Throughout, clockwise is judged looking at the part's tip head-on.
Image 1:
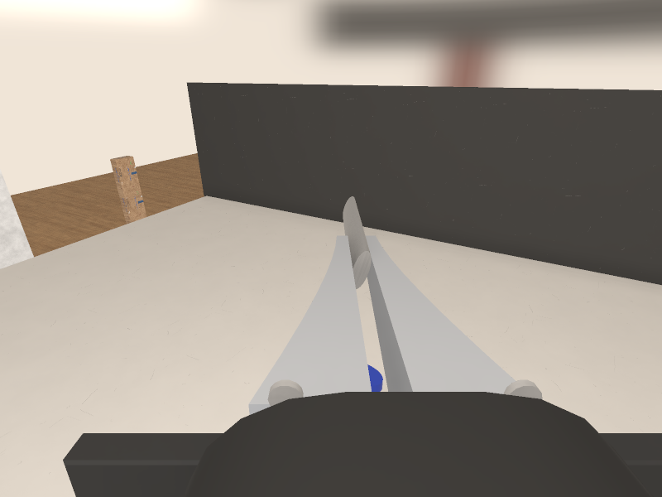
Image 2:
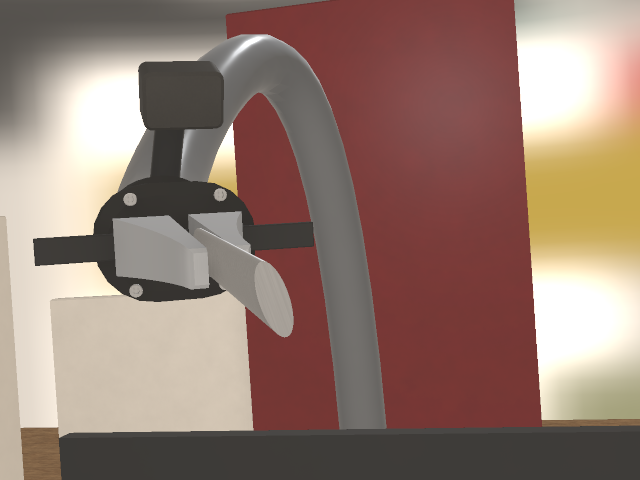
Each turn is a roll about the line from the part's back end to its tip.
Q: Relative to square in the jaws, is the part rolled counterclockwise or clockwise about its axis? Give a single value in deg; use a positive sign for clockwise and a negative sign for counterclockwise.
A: -17
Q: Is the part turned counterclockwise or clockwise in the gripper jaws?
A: counterclockwise
